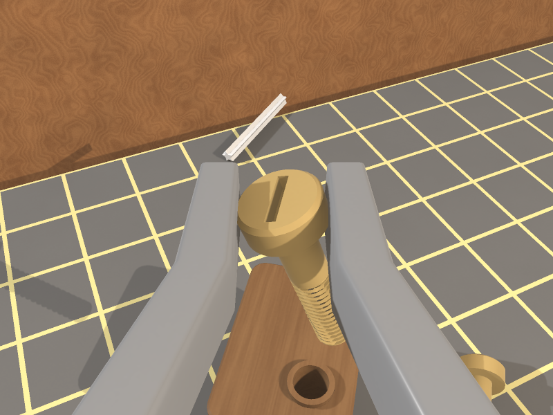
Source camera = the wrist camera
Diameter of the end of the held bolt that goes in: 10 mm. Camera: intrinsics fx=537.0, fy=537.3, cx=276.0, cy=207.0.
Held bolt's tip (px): (334, 329)
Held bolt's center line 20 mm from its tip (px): (314, 285)
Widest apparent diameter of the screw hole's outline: 37 px
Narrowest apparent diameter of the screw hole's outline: 34 px
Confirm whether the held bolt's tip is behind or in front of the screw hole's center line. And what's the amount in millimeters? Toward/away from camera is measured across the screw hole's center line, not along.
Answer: 1 mm in front
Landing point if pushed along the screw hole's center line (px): (327, 385)
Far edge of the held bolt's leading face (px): (335, 314)
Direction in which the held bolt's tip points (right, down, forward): [0.31, 0.69, 0.66]
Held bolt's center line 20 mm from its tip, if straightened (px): (341, 283)
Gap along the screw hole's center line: 31 mm
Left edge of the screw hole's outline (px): (292, 379)
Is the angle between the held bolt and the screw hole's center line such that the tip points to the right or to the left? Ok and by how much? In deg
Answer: 18 degrees right
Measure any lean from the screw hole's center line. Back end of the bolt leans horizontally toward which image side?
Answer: Left
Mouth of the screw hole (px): (311, 381)
